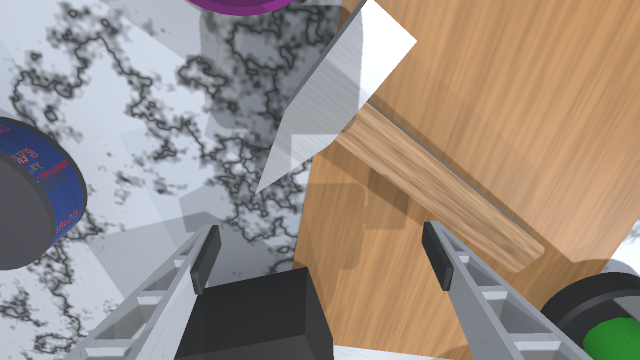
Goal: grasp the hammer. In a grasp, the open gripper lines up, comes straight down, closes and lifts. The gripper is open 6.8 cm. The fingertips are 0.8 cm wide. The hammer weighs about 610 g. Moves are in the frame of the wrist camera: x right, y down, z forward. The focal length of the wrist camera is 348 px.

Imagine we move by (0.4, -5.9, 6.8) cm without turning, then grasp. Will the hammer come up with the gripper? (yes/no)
yes

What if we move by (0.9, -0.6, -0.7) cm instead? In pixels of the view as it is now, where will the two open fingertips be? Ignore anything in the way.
(243, 218) and (457, 215)

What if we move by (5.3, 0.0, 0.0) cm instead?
(377, 234) and (579, 231)
